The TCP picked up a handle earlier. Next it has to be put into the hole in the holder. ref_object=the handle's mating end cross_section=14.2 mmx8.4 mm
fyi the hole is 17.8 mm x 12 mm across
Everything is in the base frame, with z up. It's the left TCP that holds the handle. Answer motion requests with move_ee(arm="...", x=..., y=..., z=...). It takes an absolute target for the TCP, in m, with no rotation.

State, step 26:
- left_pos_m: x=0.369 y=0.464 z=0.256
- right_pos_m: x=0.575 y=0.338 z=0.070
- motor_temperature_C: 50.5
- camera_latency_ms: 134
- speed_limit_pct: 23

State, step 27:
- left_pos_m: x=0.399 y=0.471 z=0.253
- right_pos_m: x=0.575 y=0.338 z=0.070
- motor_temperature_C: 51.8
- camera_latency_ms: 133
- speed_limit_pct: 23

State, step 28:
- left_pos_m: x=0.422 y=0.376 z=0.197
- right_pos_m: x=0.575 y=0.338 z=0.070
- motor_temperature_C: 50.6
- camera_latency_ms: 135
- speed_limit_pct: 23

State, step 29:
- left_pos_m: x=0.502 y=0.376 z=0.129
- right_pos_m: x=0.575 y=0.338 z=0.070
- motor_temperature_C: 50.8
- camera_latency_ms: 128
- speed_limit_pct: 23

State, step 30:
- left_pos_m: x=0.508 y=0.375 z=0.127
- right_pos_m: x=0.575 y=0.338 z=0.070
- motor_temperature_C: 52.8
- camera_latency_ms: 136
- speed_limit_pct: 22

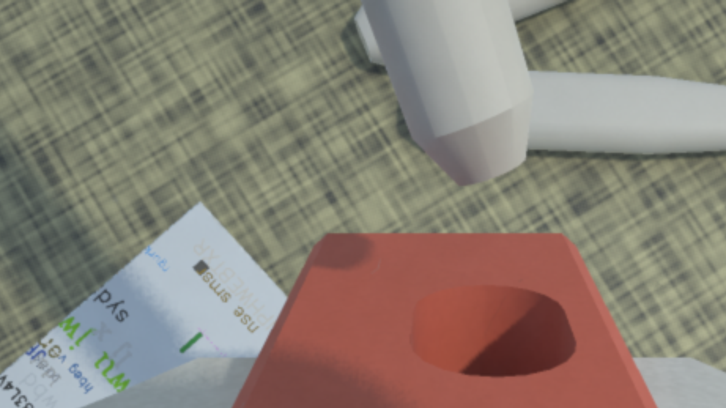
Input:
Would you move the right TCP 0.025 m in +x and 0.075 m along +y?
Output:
move_ee(arm="right", x=0.600, y=0.413, z=0.070)
